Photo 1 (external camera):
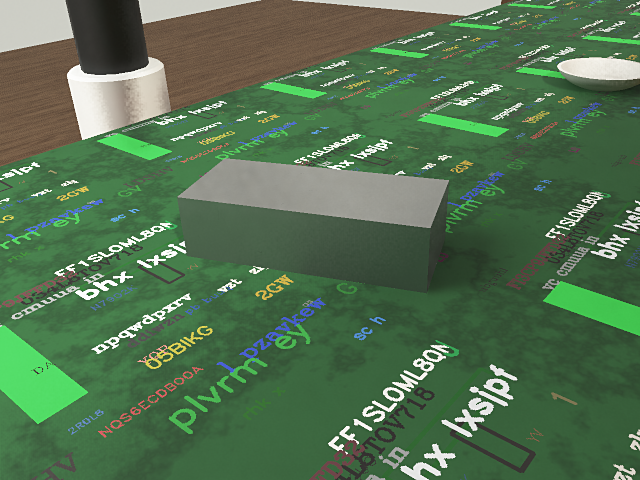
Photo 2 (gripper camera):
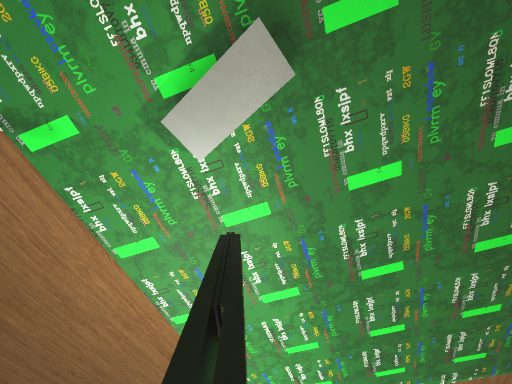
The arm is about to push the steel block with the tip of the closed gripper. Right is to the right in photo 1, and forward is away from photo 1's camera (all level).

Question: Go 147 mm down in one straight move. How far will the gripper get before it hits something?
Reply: All the way
